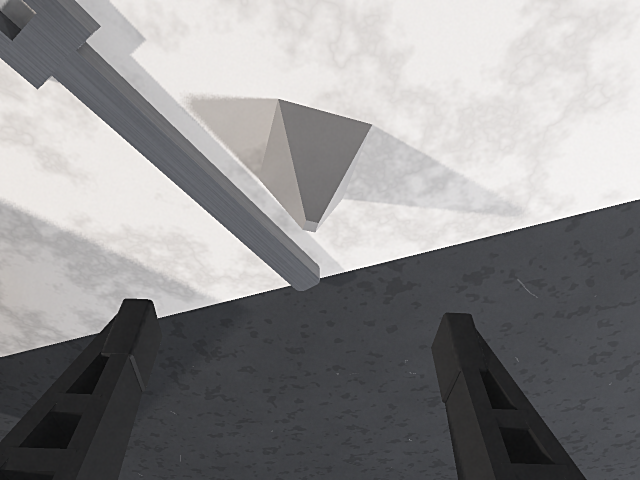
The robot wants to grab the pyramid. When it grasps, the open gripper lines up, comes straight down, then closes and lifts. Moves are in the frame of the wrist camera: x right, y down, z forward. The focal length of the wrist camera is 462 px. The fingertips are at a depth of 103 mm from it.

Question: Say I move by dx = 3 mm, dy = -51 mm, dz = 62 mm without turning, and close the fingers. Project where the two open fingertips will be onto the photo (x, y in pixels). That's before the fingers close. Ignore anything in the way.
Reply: [229, 145] and [402, 154]

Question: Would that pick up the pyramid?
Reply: No
